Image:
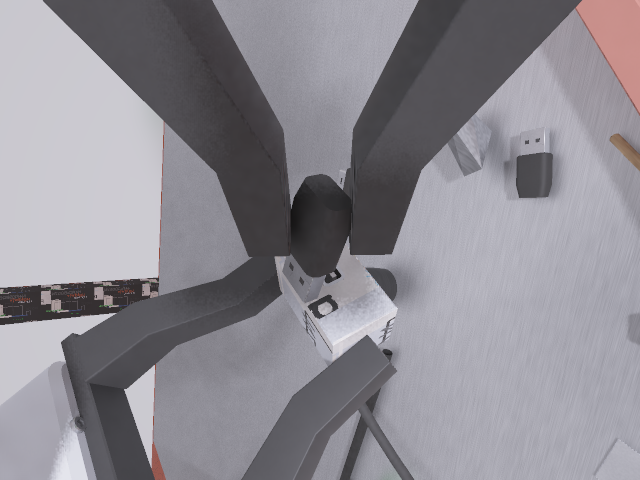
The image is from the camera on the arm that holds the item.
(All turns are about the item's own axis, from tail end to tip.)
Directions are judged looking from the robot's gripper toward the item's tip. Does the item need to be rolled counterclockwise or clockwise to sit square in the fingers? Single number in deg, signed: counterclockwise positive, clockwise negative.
-33
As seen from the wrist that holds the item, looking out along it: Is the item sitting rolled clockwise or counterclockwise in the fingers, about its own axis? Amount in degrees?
Counterclockwise, 33°
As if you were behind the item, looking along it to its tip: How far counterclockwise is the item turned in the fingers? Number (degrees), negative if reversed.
+33
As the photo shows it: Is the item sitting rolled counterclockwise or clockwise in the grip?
Counterclockwise
